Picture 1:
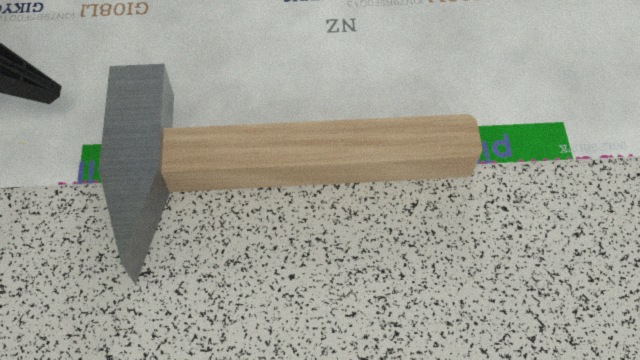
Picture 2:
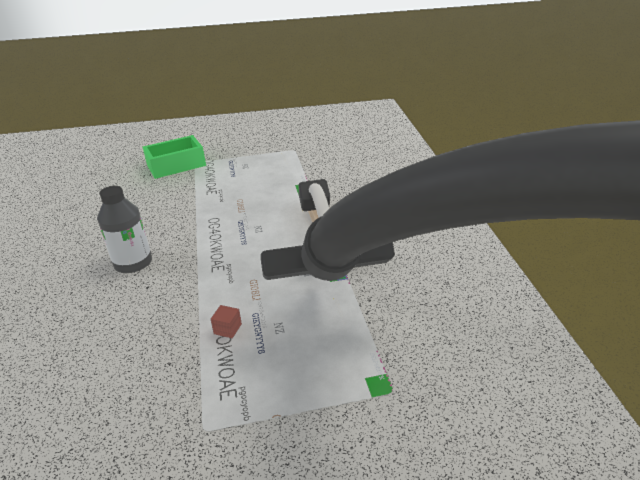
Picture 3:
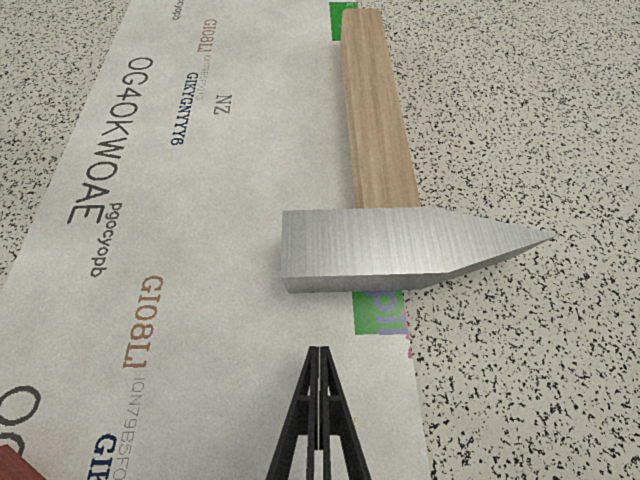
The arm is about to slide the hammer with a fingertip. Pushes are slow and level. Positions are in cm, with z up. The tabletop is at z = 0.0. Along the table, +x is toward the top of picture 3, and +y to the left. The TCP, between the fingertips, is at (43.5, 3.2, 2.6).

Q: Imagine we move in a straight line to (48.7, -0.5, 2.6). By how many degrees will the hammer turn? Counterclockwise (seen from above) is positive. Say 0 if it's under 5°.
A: 0

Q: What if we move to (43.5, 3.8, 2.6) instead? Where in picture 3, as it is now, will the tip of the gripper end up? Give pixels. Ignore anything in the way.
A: (303, 357)

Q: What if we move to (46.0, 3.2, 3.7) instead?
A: (319, 286)
